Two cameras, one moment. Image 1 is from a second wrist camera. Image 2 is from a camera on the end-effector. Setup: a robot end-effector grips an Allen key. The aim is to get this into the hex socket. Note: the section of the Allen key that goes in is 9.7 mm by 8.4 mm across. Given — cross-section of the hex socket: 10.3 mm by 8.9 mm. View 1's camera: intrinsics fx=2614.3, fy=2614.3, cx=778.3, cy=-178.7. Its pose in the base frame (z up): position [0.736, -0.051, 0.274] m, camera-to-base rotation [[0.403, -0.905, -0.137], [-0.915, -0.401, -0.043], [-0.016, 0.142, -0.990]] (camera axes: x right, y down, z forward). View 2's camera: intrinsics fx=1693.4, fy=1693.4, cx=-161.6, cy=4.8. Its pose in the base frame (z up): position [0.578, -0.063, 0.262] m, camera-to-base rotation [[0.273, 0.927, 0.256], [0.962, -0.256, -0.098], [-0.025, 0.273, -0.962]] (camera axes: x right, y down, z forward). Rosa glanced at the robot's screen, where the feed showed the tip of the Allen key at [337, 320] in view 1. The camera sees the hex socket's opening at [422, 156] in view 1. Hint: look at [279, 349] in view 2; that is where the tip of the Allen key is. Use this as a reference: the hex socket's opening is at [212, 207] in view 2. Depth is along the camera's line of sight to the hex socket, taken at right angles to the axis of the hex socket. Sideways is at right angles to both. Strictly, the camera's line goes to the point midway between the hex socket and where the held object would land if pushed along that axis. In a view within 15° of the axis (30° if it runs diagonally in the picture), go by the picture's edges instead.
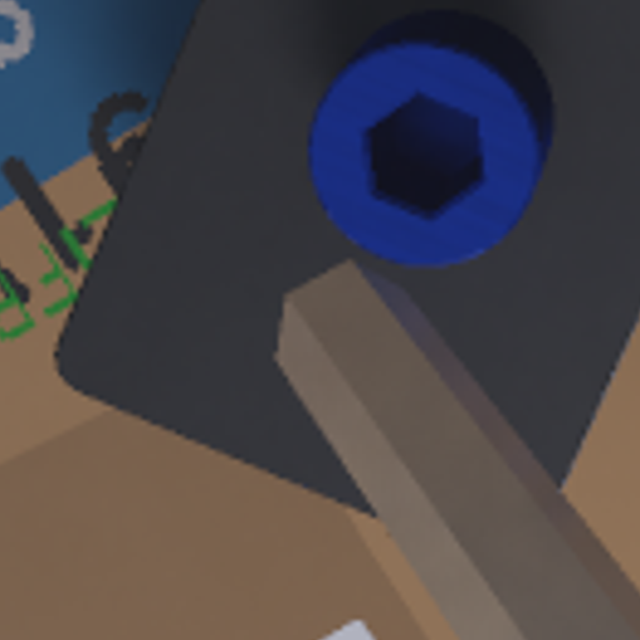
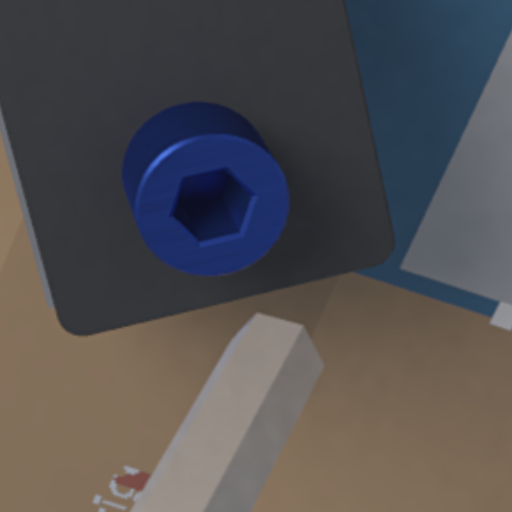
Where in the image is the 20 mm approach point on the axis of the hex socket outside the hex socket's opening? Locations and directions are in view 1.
[382, 227]

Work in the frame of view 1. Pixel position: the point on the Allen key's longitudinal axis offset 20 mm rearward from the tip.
[442, 467]

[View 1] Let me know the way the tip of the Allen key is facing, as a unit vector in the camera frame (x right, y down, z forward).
[-0.47, -0.30, 0.83]

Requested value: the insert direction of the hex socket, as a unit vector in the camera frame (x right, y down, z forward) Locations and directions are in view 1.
[0.02, -0.14, 0.99]

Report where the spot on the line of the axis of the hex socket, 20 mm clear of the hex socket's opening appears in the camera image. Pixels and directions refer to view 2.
[245, 275]

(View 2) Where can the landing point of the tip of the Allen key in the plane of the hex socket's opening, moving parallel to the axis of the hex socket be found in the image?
[209, 203]

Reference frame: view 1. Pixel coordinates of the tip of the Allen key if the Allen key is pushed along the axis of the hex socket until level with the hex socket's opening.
[423, 164]

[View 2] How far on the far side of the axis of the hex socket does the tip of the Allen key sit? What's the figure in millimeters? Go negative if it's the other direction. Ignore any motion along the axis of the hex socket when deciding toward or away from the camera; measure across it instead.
-0.7

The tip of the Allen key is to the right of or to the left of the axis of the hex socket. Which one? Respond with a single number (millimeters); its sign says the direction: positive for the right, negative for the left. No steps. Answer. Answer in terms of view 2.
-0.2

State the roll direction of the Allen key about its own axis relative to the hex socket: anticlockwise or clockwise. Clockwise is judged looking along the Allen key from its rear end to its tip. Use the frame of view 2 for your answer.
clockwise

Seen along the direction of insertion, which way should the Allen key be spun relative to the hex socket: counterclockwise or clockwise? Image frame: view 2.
It should be spun counterclockwise.

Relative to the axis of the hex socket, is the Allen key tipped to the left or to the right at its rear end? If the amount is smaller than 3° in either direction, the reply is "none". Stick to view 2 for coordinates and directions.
left
